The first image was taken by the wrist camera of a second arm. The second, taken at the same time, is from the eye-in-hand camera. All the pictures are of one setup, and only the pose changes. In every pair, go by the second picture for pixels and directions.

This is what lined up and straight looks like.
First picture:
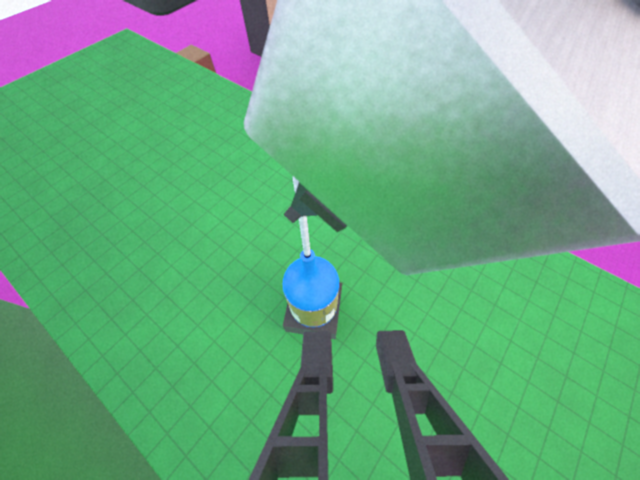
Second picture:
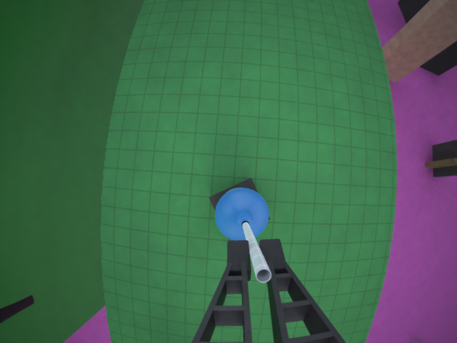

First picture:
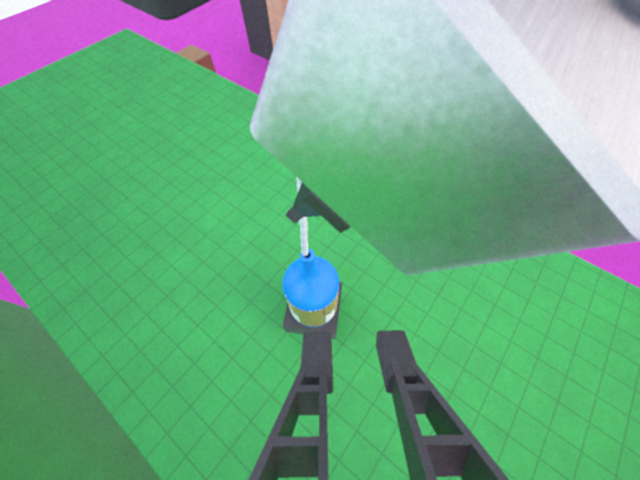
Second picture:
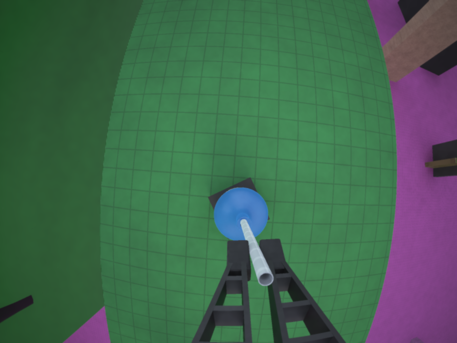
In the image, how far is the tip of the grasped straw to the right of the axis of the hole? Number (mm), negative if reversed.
-0.7
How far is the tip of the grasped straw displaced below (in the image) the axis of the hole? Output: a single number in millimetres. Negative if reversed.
-2.2
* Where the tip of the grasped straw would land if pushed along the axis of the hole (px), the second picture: x=243, y=221

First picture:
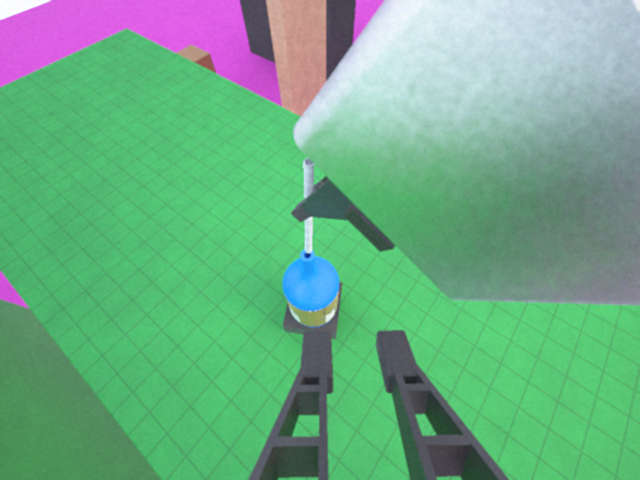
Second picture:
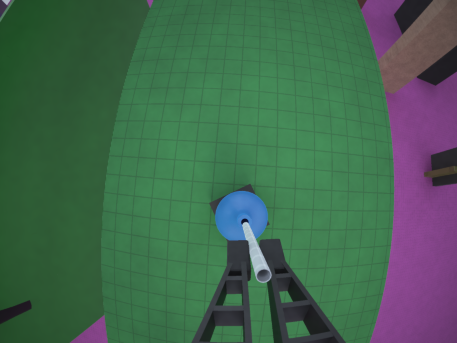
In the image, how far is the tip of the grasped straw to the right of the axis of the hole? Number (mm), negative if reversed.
0.1
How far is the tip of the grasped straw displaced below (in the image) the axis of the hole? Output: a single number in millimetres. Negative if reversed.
1.8
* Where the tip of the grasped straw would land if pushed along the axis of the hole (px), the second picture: x=245, y=224

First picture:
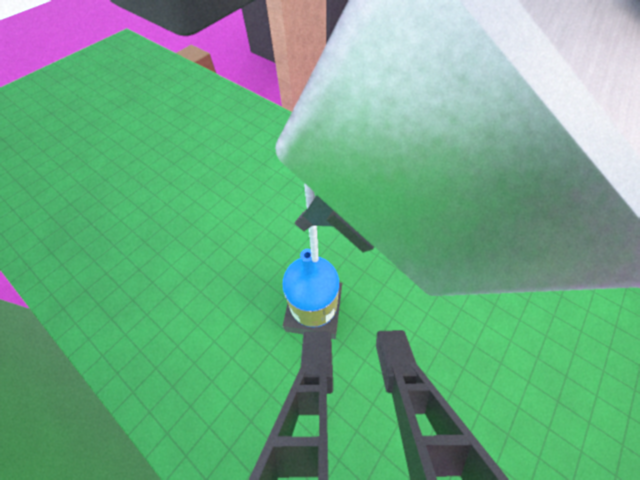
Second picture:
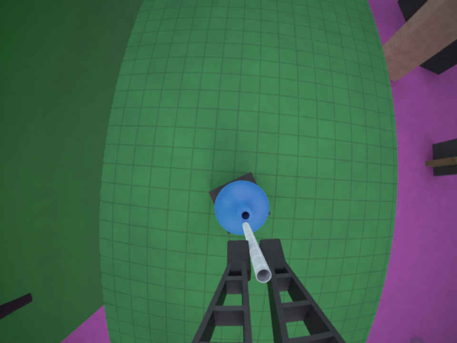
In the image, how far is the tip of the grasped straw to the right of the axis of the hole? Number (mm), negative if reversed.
0.2
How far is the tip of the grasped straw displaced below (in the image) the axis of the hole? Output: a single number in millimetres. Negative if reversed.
8.3
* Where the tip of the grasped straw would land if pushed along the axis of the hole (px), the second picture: x=245, y=225
